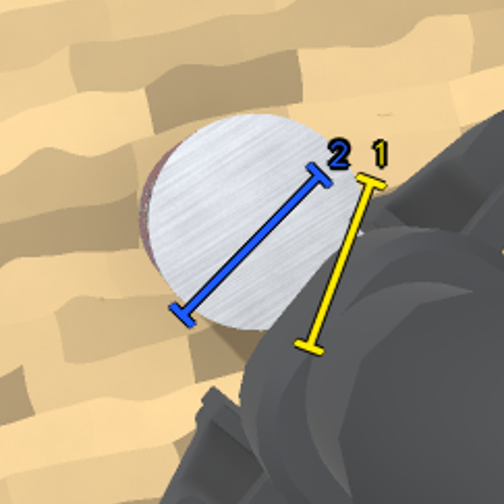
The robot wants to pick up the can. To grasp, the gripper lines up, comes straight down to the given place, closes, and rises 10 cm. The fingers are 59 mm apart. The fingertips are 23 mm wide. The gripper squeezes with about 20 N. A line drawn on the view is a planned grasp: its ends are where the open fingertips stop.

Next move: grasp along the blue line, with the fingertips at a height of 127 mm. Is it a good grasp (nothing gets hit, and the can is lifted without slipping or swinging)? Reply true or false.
false
